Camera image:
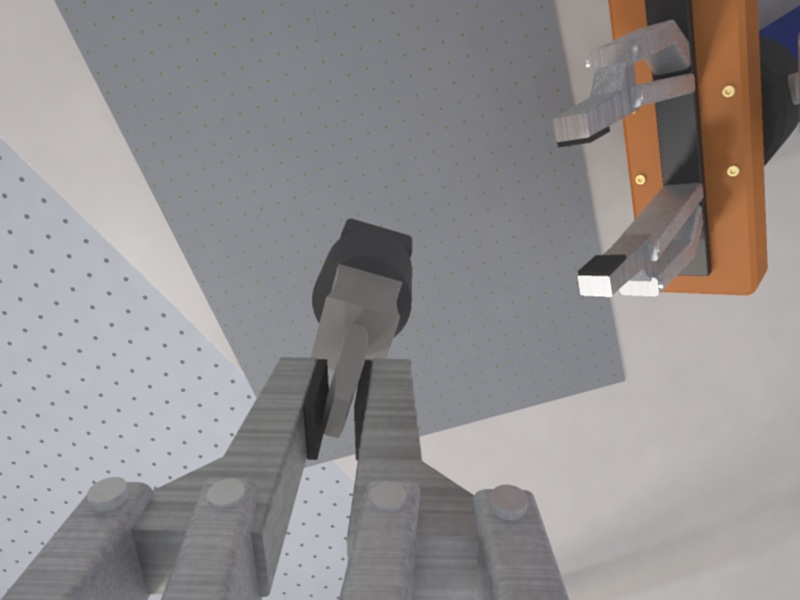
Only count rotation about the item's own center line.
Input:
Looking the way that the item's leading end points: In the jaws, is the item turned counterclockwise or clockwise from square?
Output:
clockwise

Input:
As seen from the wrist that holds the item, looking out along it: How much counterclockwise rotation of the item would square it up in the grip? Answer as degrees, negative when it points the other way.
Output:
+16

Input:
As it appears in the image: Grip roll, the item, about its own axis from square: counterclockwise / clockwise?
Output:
clockwise
